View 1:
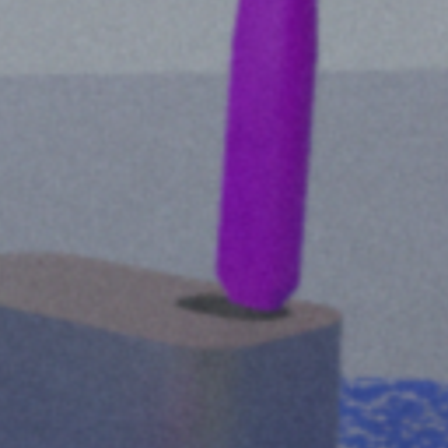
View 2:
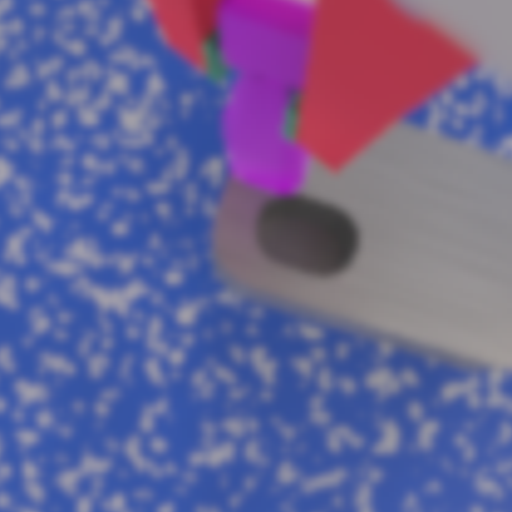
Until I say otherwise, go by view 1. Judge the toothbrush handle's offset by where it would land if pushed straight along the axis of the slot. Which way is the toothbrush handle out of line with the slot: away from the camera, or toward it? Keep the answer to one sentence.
It is out of line toward the camera.
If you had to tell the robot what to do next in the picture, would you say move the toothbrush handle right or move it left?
I'd say move it left.
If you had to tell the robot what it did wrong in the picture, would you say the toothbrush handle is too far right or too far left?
I'd say it's too far right.
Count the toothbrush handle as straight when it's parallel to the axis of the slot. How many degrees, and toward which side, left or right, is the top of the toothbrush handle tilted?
2.6 degrees, right
